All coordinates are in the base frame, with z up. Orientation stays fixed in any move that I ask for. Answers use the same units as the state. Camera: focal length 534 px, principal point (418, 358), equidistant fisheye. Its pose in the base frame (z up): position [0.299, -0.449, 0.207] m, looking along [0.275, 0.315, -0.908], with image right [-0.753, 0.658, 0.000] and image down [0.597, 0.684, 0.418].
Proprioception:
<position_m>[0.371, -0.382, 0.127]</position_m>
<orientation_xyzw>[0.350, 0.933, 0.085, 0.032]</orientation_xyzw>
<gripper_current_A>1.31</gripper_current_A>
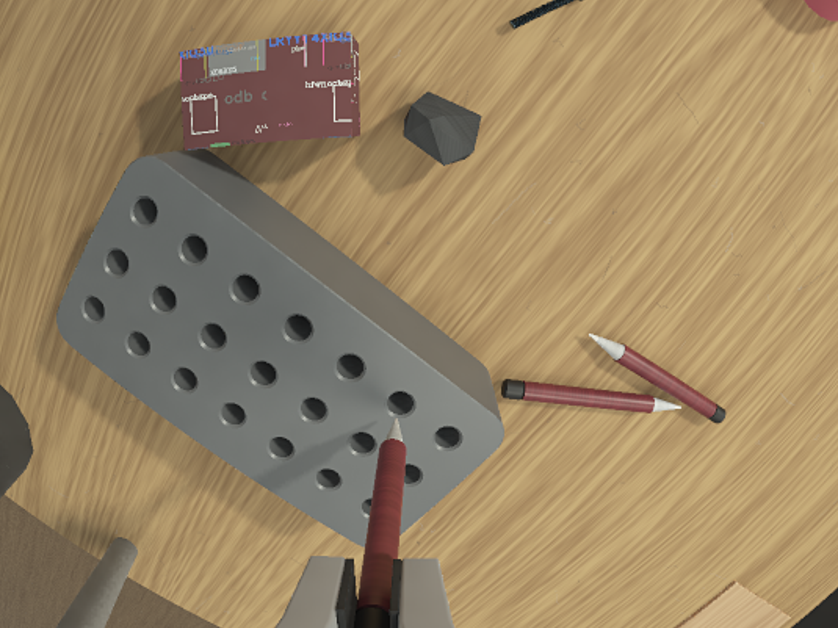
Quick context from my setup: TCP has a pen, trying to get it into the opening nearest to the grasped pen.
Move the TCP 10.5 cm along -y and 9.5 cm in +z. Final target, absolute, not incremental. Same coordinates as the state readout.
[0.371, -0.487, 0.222]
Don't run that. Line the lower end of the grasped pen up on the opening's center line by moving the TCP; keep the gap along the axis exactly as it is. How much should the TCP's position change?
[-0.002, -0.001, 0.000]
